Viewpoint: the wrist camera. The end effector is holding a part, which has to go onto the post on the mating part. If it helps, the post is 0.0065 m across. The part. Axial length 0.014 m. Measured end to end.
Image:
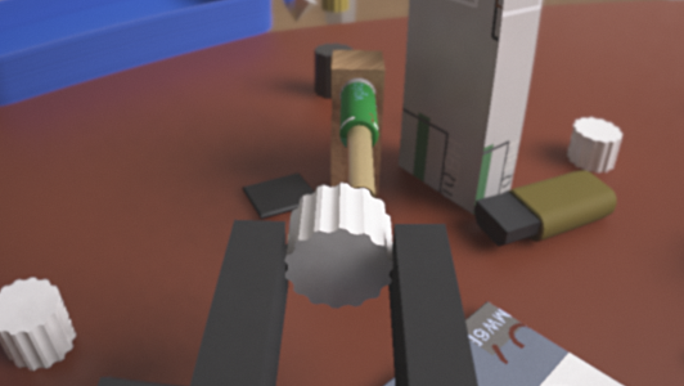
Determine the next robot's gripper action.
Shift the part 4.6 mm right. Then slide it straight on.

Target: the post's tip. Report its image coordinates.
(360, 198)

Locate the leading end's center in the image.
(340, 224)

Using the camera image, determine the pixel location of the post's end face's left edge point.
(346, 198)

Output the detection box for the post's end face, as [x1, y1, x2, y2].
[346, 186, 375, 209]

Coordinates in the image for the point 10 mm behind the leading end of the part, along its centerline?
(339, 255)

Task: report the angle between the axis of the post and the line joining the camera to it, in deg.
35.3°

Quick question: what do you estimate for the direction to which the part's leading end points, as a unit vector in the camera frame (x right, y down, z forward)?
[0.02, -0.48, 0.88]

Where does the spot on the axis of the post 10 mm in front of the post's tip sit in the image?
(361, 225)

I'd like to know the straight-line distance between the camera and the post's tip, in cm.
12.7 cm

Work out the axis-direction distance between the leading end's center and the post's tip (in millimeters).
10.1 mm

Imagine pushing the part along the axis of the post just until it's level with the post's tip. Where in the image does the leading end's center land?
(340, 197)

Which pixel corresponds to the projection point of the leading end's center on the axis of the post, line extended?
(361, 225)
